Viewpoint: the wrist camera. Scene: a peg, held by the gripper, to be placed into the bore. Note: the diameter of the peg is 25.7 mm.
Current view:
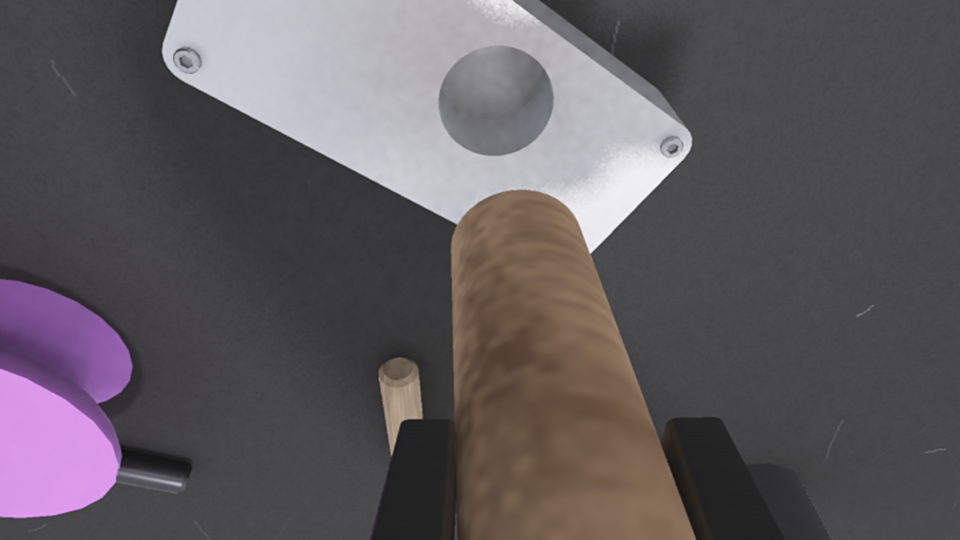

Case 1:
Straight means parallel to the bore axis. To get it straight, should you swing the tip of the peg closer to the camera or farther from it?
closer
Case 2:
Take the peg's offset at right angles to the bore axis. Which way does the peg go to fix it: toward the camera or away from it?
Toward the camera, 11.7 mm.
